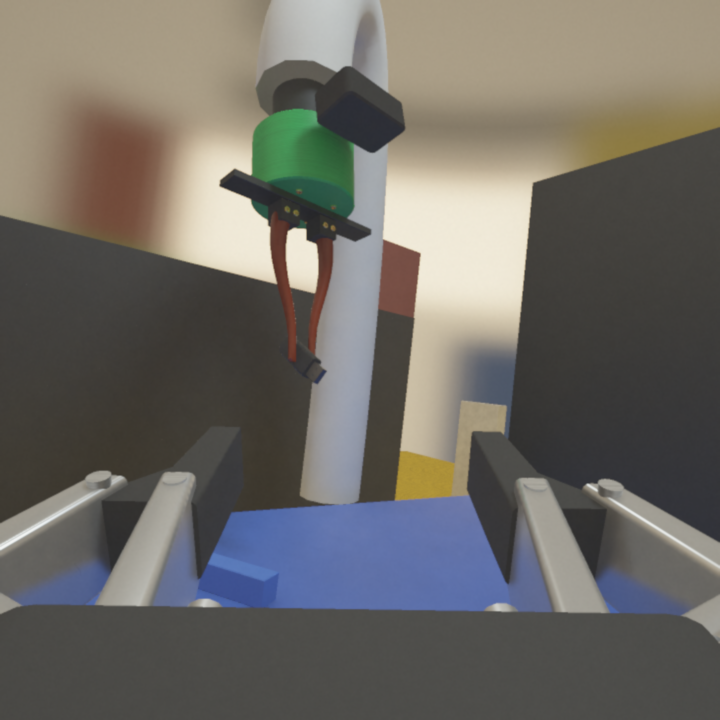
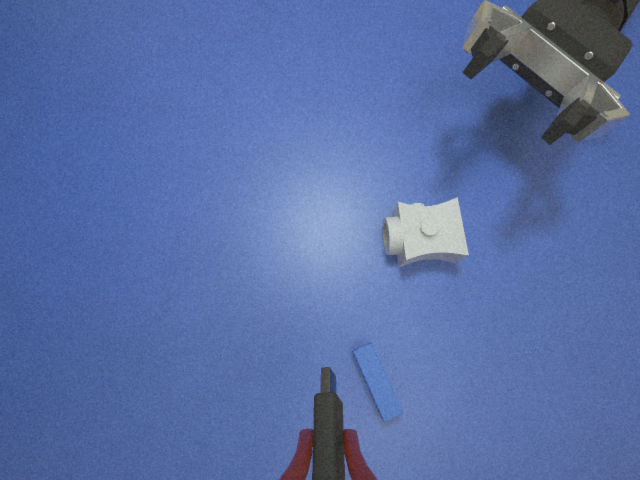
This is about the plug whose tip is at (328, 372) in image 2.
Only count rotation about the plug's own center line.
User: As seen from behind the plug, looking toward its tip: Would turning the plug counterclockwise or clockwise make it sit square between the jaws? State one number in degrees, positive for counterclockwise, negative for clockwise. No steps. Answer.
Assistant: -15
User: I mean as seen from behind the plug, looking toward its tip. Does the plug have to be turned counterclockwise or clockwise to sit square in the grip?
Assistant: clockwise
